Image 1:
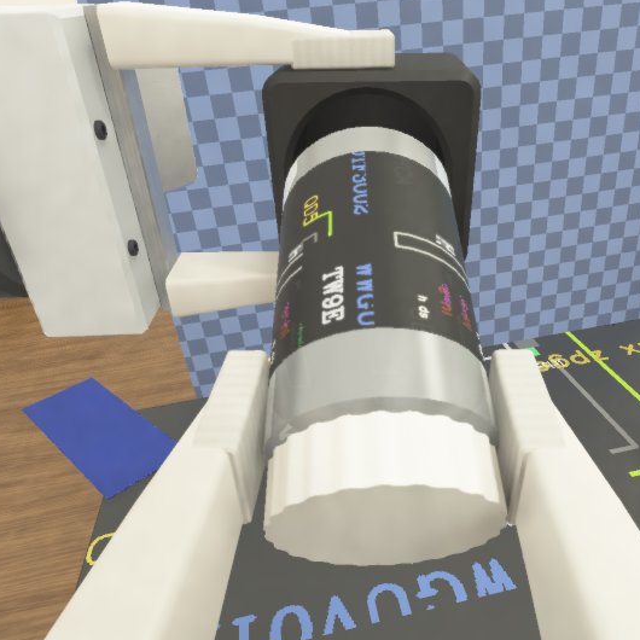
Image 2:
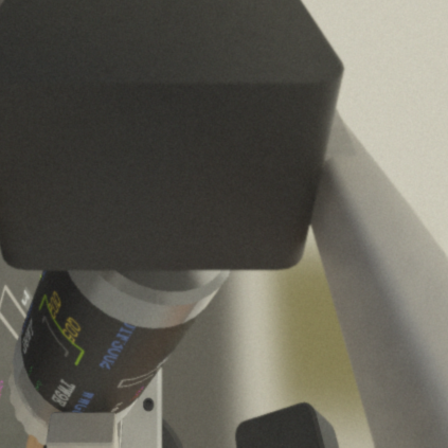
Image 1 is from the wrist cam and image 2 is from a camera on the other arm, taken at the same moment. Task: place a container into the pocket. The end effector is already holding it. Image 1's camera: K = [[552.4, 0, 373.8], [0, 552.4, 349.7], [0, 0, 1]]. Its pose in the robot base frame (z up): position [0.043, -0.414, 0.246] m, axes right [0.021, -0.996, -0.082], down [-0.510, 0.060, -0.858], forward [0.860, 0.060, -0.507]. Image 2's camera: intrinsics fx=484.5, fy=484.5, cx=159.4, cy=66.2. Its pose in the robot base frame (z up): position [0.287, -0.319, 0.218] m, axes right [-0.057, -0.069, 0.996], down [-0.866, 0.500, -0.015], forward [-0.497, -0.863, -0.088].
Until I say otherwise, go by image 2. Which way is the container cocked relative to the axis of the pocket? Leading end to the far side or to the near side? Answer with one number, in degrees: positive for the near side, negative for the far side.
4
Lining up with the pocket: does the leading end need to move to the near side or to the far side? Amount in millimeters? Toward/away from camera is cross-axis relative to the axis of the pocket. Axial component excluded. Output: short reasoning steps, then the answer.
Image 2: leading end at (157, 216), pocket at (158, 172)
Image 1: leading end at (366, 197), pocket at (368, 179)
Let g be the gap along the axis, d the offset away from image 2's camera, and s the offset to the right in image 2
s ≈ -0.4 mm
In image 2 it looks 10.9 mm out along the axis: 0.74 g - 0.67 d = 10.9
In image 1 it looks 0.1 mm across the axis (right is positive): 0.99 d - 0.1 s = 0.1
Solving: g = 14.8 mm, d = 0.1 mm
=> 0.1 mm to the near side
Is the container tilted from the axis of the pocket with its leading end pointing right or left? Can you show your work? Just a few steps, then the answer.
Leading end at (157, 216)
50 mm back along its center line: (102, 317)
If it were straight, that would be at (157, 332)
The difference has a component of 55.3 px left
At about 3.27 px/mm, that's 55.3 / 3.27 = 16.9 mm
Its back end leans asin(16.9 / 50) = 20° that way, so its leading end points right
=> Right
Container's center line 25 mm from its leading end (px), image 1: (370, 262)
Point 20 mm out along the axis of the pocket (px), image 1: (366, 202)
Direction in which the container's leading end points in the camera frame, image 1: [-0.05, -0.81, 0.59]
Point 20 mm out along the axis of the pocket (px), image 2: (158, 230)
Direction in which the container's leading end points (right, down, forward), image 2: [0.34, -0.78, -0.52]
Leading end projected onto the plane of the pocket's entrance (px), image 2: (157, 172)
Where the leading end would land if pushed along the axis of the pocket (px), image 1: (368, 180)
